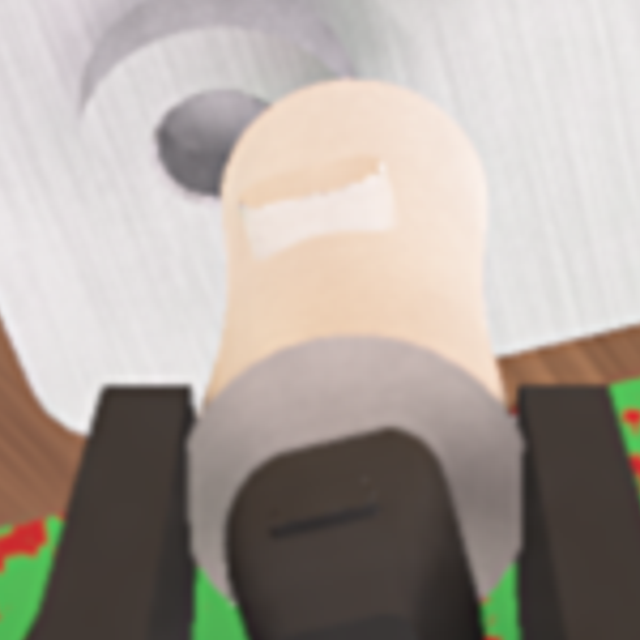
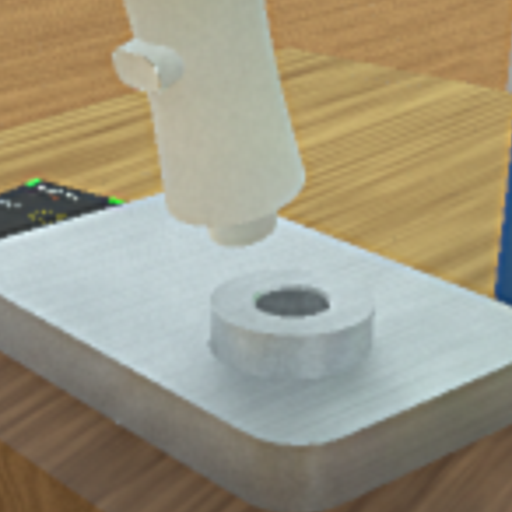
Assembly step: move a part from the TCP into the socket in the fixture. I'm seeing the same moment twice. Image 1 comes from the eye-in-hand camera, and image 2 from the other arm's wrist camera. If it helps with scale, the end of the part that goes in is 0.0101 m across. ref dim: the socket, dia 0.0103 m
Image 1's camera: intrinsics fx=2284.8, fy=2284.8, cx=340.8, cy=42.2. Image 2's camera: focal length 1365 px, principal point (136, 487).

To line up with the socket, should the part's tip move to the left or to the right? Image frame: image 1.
Left
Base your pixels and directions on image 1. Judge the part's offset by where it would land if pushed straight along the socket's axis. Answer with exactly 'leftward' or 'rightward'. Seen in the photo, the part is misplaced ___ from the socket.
rightward
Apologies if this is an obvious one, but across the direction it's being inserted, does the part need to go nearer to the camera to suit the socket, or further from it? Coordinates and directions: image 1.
further
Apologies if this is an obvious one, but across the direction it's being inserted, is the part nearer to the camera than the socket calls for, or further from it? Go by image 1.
nearer
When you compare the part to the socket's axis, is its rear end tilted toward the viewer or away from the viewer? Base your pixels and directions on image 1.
Toward
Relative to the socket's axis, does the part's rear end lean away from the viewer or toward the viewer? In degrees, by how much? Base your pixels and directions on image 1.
Toward, 15 deg
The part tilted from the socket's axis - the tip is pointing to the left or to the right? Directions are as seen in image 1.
Right
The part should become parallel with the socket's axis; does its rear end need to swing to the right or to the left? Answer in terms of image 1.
Right
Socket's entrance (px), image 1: (221, 149)
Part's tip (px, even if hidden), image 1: (353, 173)
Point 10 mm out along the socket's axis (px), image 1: (224, 224)
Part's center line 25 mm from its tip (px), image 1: (354, 308)
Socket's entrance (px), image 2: (291, 300)
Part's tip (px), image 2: (243, 228)
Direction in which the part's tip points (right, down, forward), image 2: [0.23, 0.74, 0.64]
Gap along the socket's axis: 0.76 cm
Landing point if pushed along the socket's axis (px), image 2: (242, 278)
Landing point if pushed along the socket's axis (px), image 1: (347, 118)
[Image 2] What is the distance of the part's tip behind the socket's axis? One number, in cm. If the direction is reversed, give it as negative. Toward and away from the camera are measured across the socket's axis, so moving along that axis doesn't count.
0.77
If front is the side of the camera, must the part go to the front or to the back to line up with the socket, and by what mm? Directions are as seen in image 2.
To the front, 7.7 mm.
